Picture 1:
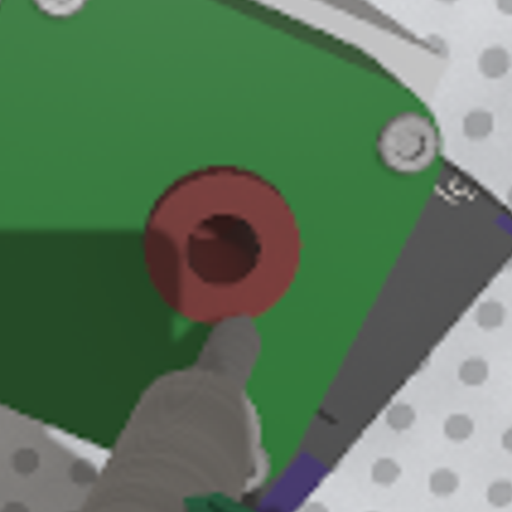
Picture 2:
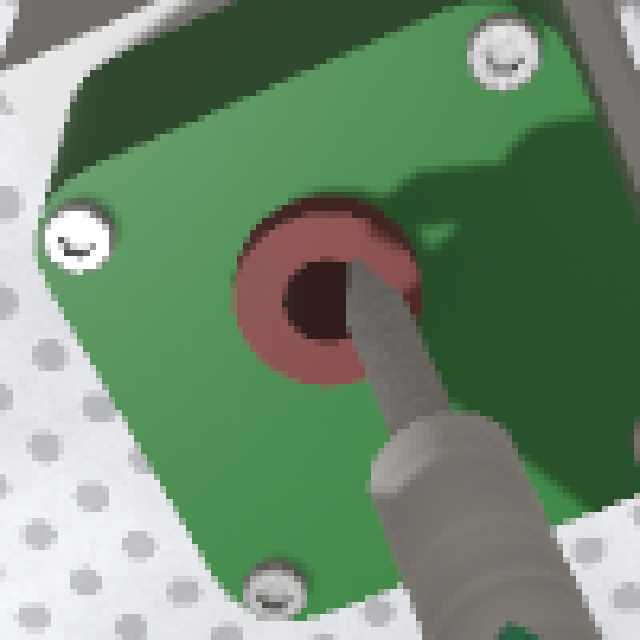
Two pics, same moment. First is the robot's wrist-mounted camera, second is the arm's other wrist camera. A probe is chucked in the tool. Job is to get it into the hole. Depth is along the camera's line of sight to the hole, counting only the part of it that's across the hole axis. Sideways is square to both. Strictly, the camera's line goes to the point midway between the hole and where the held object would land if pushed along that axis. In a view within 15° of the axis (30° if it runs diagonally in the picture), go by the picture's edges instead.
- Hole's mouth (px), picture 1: (222, 250)
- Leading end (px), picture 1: (246, 317)
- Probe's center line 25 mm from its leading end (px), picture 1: (210, 398)
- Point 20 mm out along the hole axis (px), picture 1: (240, 300)
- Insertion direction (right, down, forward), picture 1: [0.04, -0.29, 0.96]
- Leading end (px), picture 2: (354, 262)
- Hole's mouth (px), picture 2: (327, 301)
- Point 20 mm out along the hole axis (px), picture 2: (328, 398)
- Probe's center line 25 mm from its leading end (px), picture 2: (420, 418)
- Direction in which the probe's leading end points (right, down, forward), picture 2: [-0.21, -0.65, 0.73]
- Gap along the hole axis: 5 mm
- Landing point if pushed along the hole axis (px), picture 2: (354, 239)
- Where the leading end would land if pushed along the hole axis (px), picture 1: (241, 303)
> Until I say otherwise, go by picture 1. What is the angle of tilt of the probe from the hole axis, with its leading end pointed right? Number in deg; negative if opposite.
14
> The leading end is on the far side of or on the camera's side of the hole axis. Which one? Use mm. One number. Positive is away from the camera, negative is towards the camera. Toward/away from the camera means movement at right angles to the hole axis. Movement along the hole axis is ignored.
7
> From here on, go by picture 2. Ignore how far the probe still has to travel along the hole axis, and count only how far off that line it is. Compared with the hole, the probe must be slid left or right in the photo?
Left
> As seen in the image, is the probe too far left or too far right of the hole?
Too far right
